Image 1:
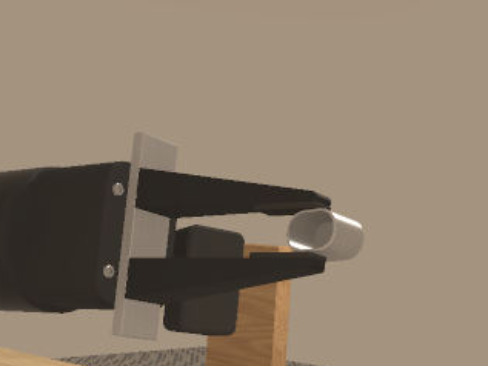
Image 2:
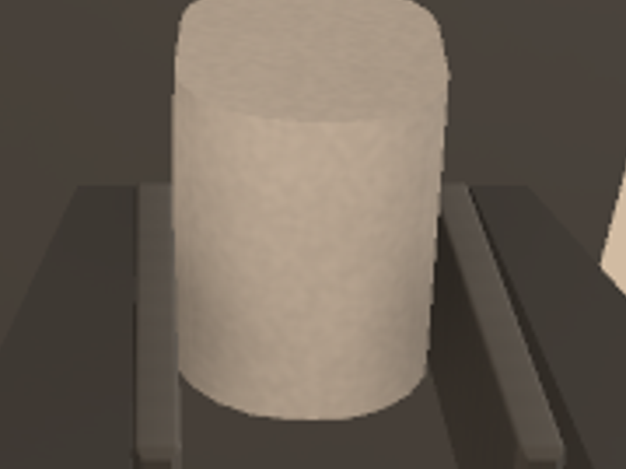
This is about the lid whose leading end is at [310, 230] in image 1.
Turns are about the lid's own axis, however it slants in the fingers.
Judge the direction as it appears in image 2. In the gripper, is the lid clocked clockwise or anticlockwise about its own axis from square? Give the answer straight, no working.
clockwise
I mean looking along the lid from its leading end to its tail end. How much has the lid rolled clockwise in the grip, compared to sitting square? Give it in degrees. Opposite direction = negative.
-4
